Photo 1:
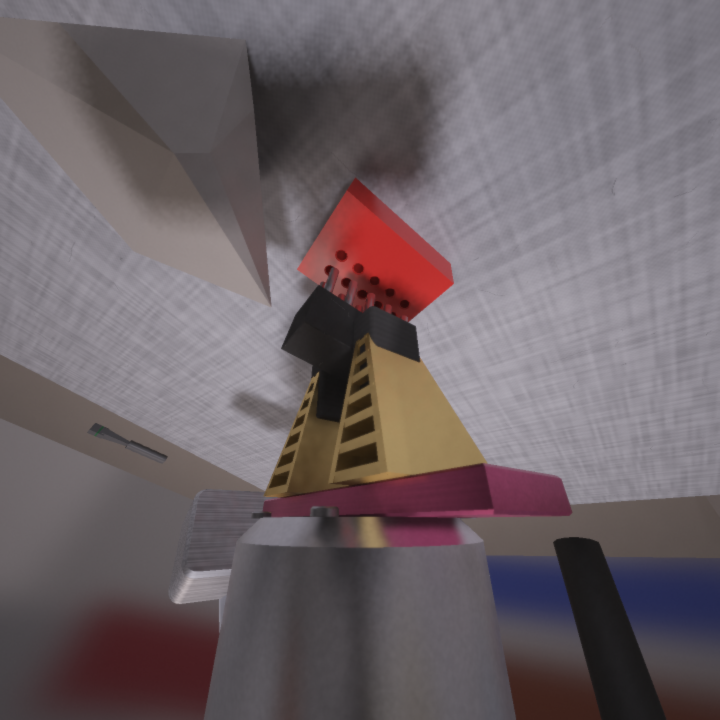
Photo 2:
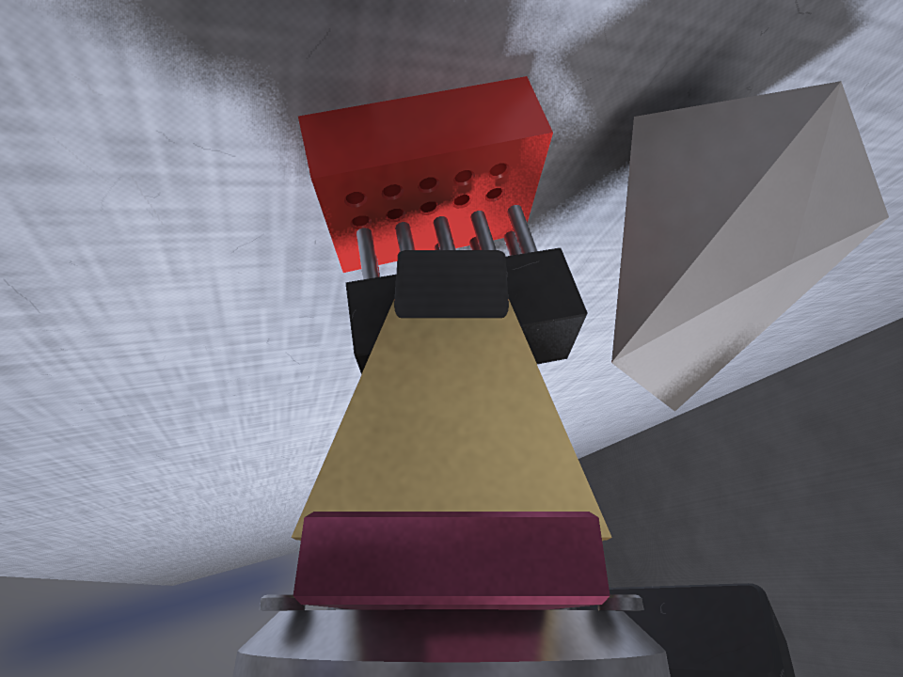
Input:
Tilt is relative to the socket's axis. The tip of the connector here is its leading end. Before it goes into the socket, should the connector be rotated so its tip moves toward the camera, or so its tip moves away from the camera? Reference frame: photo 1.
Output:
It should be rotated so its tip moves away from the camera.
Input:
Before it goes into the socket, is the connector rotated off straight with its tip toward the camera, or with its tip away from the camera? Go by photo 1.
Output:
It's rotated with its tip toward the camera.
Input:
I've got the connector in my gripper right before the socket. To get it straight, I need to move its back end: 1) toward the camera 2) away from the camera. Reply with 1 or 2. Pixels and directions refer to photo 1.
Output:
1
